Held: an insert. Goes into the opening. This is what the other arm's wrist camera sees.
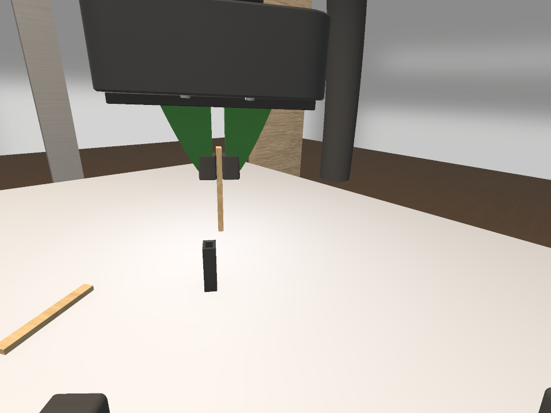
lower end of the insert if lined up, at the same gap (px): (208, 234)

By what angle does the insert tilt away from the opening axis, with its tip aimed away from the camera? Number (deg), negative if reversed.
0
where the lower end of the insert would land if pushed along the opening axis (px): (221, 238)

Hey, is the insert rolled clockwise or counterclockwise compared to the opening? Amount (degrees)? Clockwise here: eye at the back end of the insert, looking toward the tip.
Hard to tell from this view: somewhere between 25 degrees clockwise and 19 degrees counterclockwise. I'd look again from closer, or from another side.
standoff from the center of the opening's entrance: 7 mm
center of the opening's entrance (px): (209, 244)

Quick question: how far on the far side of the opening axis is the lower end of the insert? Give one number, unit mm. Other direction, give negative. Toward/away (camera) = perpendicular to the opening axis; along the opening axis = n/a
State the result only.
+8

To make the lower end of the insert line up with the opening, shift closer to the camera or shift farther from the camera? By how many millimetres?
closer, 8 mm

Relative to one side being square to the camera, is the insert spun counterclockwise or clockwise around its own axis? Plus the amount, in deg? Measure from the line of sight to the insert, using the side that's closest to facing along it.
Can't tell exactly from this view: somewhere between 20 degrees clockwise and 25 degrees counterclockwise. A closer look or another angle would help.
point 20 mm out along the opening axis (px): (208, 216)
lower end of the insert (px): (220, 229)

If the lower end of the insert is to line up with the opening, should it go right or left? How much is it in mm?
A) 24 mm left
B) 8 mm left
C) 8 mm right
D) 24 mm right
B

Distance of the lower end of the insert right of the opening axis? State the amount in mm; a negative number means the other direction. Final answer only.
+8
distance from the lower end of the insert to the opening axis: 12 mm
